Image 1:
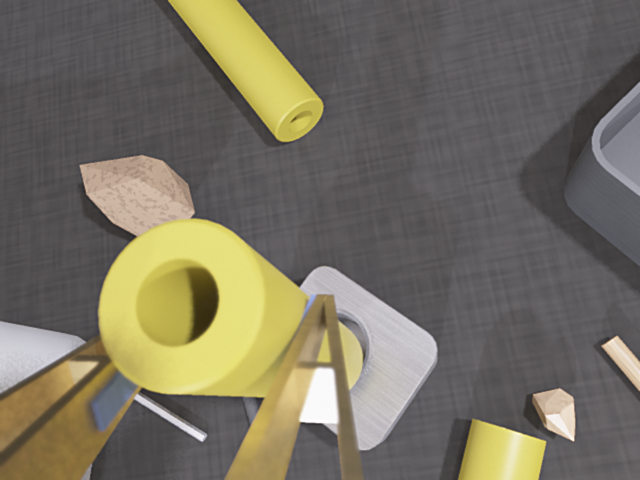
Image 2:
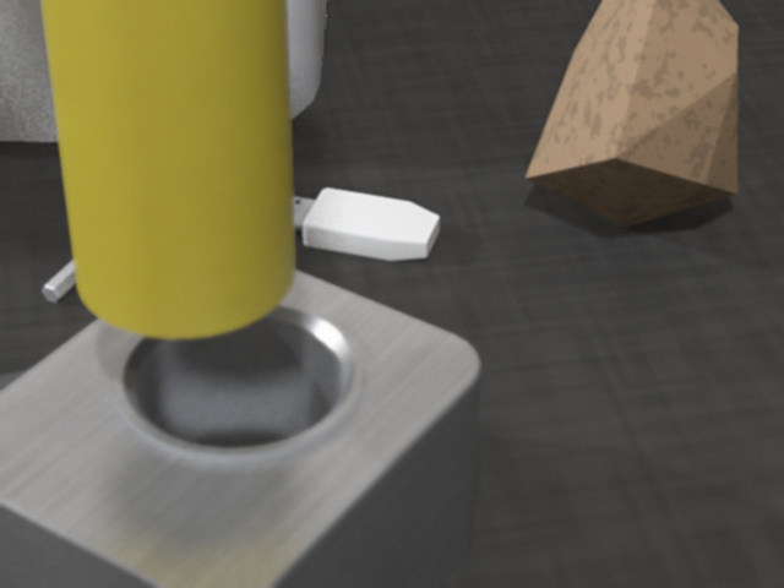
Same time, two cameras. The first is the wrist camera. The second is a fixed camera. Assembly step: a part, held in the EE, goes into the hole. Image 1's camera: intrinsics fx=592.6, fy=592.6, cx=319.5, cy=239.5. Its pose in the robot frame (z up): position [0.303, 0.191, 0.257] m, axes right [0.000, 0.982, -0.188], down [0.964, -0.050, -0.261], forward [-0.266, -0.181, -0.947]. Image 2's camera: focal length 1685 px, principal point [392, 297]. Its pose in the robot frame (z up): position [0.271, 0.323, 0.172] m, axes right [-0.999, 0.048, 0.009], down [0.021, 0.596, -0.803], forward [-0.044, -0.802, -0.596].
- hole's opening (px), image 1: [330, 347]
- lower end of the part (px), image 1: [324, 359]
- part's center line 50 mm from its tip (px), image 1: [290, 346]
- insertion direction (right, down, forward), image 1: [0.19, 0.26, 0.95]
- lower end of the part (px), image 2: [186, 271]
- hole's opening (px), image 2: [239, 371]
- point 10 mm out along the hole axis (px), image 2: [235, 309]
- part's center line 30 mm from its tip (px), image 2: [169, 56]
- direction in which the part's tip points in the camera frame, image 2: [-0.01, 0.80, 0.60]
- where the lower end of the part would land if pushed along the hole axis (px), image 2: [194, 376]
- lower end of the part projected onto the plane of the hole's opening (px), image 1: [332, 362]

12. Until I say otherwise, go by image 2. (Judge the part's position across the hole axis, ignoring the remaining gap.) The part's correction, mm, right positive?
5.8 mm

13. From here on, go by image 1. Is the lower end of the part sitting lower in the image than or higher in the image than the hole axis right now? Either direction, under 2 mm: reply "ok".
lower

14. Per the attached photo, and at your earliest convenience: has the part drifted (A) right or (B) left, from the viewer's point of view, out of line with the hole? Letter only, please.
A

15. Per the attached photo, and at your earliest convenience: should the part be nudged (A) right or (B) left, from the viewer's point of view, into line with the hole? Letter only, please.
B
